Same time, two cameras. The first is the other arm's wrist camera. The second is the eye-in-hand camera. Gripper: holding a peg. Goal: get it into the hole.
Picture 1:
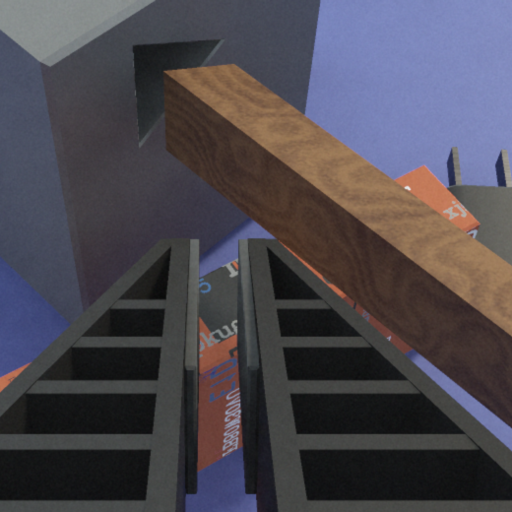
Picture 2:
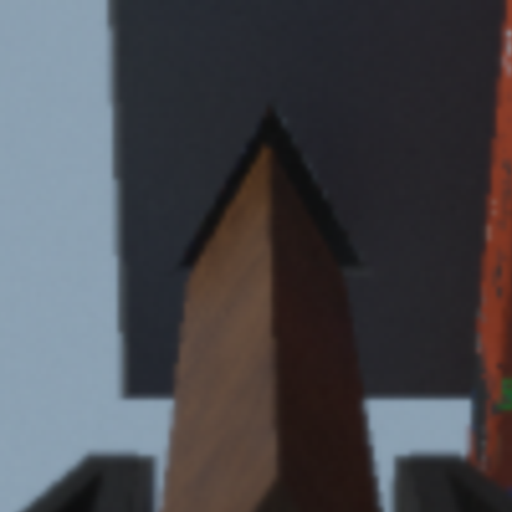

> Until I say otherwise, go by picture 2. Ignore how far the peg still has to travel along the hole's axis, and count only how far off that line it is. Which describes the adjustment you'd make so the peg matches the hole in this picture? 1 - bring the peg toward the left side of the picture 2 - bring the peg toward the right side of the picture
2
